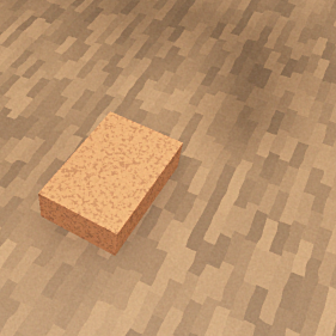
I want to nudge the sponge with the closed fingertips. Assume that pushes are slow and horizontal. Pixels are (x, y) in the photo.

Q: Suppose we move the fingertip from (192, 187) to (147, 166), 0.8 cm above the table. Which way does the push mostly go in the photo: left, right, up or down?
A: left

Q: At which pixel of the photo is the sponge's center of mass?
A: (112, 179)

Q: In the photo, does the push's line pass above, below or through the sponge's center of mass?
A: Above it

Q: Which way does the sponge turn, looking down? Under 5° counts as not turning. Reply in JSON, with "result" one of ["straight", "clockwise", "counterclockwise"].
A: {"result": "counterclockwise"}
